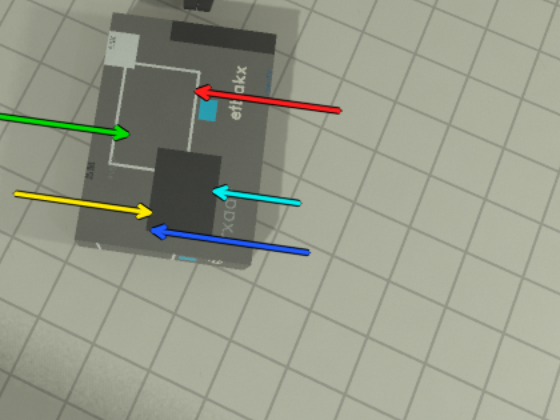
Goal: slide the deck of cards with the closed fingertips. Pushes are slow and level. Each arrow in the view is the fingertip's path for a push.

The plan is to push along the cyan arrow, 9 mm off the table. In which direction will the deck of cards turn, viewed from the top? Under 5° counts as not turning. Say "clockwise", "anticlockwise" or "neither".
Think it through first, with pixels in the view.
The push goes from (298, 203) to (215, 191).
In the view, it goes mostly left.
The center of mass is at (177, 140).
The push's line passes below the center of mass.
Pushing left, below the center of mass, turns it clockwise.
Answer: clockwise
